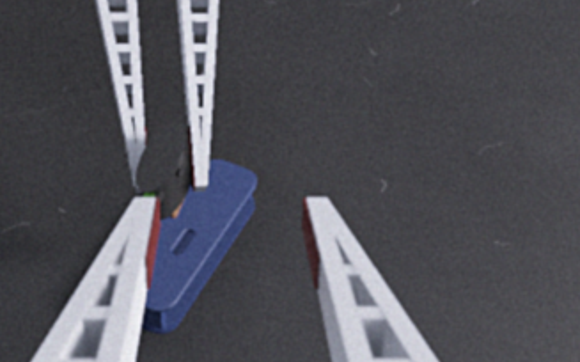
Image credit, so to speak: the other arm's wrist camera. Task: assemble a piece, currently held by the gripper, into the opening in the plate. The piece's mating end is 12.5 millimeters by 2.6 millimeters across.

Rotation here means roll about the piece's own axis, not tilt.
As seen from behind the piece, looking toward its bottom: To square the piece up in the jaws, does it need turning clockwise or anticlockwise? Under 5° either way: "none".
Anticlockwise
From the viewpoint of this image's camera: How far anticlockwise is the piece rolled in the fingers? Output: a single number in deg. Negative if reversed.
-29
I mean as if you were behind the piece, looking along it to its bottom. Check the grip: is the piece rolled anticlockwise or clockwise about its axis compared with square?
Clockwise
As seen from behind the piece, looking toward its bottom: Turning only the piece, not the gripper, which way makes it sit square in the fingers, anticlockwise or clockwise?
Anticlockwise
